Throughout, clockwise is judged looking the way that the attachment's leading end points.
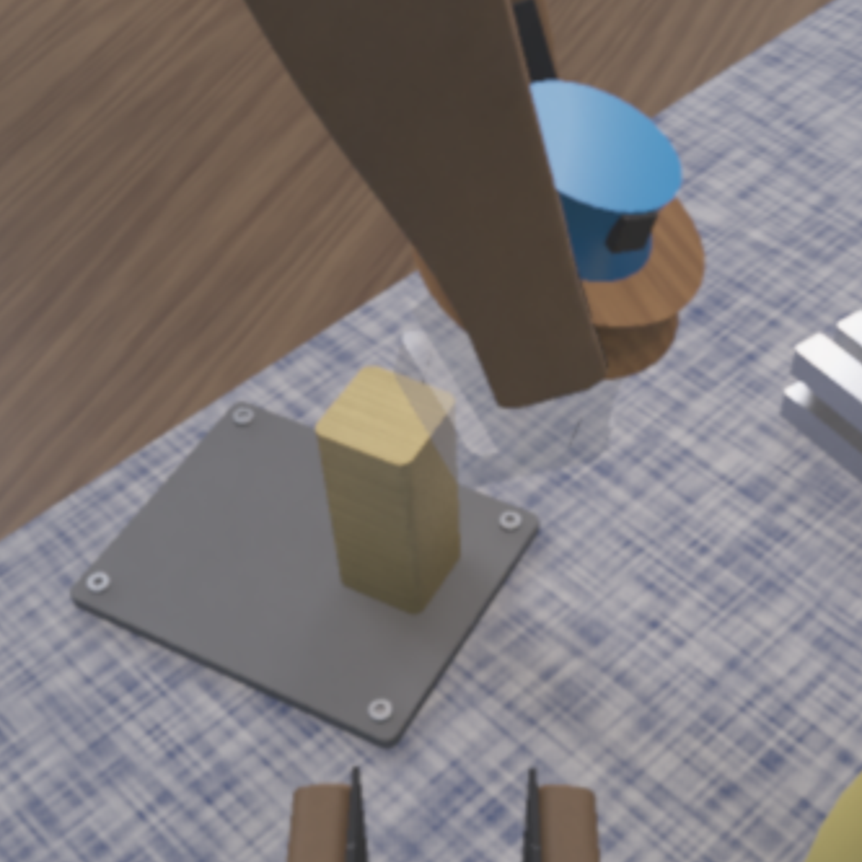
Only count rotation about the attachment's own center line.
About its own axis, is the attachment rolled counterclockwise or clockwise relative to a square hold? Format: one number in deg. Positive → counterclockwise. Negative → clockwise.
27.9
